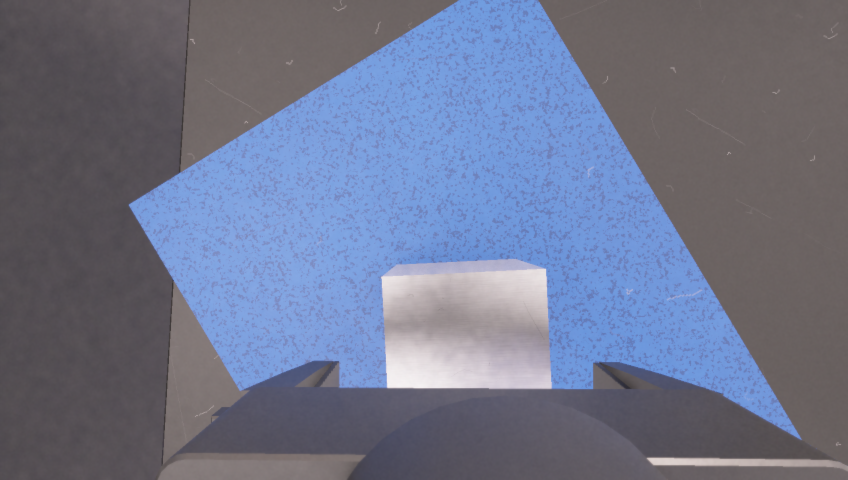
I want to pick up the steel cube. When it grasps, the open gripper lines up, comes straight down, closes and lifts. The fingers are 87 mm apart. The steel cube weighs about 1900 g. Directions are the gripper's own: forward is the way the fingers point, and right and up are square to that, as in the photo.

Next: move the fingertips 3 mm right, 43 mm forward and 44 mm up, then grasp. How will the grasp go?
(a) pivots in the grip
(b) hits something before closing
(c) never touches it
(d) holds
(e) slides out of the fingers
e

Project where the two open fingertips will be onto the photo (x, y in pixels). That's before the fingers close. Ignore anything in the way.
(366, 249) and (562, 249)

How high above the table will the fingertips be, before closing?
36 mm

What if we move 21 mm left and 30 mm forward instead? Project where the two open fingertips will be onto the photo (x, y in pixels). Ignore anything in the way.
(307, 355) and (515, 356)

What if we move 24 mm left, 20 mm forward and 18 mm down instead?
(291, 408) and (511, 410)
